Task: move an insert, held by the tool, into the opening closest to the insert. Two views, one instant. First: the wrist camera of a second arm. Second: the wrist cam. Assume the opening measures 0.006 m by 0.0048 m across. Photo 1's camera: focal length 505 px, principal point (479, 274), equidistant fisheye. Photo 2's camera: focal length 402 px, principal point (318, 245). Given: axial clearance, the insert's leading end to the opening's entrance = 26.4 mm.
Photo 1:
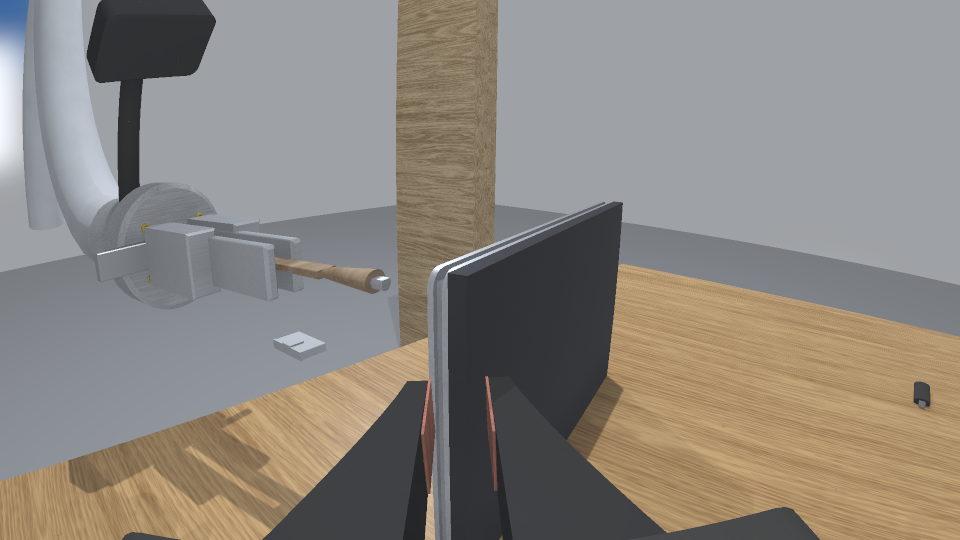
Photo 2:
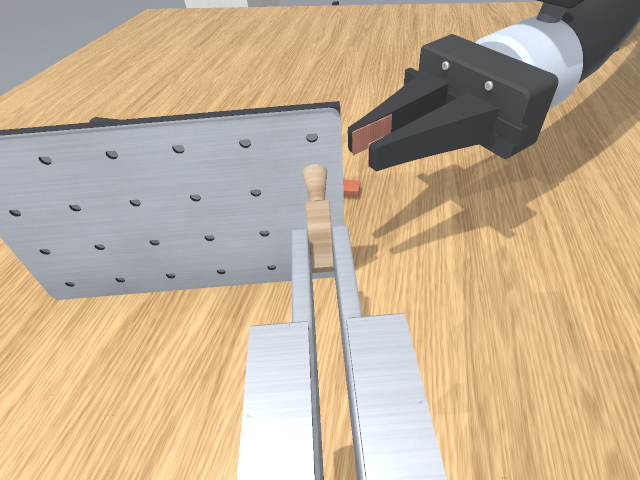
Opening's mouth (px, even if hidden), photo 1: (454, 295)
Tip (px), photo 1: (386, 283)
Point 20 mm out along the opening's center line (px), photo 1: (401, 286)
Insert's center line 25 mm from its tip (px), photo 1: (332, 273)
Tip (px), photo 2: (314, 166)
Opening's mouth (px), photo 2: (312, 137)
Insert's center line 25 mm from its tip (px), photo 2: (317, 199)
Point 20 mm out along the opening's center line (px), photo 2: (313, 158)
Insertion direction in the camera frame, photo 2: [-0.05, -0.70, 0.72]
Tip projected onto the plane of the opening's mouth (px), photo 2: (312, 137)
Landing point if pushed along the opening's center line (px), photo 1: (454, 295)
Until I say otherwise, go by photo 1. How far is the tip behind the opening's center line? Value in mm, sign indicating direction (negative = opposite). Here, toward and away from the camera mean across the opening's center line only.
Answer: 0
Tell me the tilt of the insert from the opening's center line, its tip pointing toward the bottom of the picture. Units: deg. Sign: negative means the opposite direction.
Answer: 0
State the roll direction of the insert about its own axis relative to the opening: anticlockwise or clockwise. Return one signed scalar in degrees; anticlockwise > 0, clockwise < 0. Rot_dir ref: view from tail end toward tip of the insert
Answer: 0
